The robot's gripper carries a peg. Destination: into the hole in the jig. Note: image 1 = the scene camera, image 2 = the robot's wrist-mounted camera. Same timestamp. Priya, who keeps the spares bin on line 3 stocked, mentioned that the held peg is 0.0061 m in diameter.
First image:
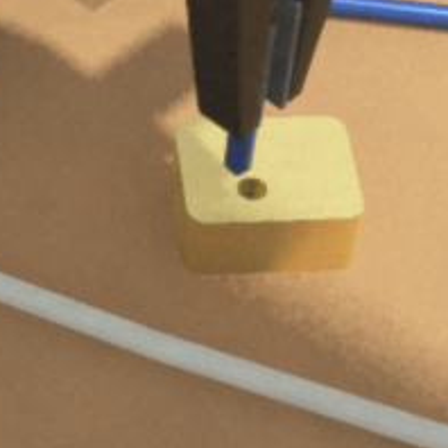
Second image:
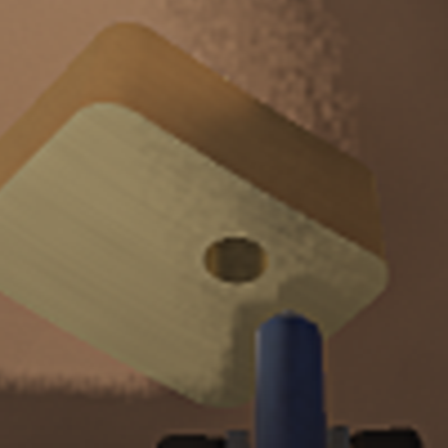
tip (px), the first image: (236, 174)
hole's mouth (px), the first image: (251, 188)
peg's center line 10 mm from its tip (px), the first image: (240, 142)
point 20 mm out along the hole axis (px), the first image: (261, 125)
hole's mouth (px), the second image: (236, 260)
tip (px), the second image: (288, 313)
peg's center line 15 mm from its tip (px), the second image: (290, 417)
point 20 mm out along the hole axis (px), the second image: (229, 391)
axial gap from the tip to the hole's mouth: 0.0078 m
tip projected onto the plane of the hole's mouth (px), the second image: (287, 265)
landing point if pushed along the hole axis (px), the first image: (232, 198)

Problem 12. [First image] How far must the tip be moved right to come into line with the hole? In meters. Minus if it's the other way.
0.0037

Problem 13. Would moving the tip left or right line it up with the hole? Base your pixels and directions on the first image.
right

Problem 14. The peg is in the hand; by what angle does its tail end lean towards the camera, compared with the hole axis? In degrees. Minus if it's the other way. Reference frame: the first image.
0

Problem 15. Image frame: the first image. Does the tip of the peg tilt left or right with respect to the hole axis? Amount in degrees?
0°

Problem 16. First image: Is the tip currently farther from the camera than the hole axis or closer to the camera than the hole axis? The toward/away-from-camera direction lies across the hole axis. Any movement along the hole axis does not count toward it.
closer
